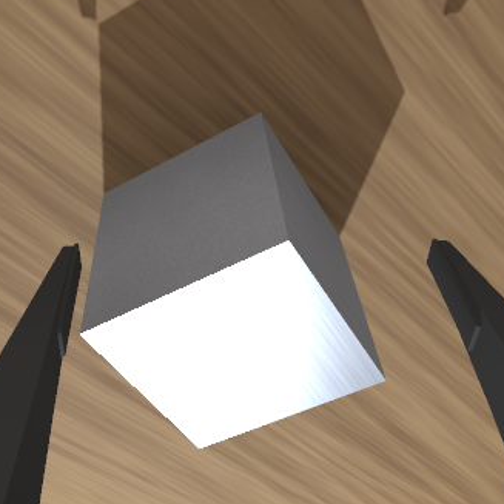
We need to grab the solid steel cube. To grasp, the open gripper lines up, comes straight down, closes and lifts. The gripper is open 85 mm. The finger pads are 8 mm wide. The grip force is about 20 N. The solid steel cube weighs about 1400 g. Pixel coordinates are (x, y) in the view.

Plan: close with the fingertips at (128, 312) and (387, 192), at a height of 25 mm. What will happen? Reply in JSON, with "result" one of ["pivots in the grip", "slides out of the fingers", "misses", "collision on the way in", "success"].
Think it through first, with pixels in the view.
Way in: clear.
The fingers overlap it by 31 mm from their tips.
Width at the pads: 56 mm
Once gripped, the pads press on it head-on.
Weight: about 1400 g
Center of mass: (230, 277), 2 mm horizontally from the middle of where it's gripped
The pads can hold that.
Answer: {"result": "success"}
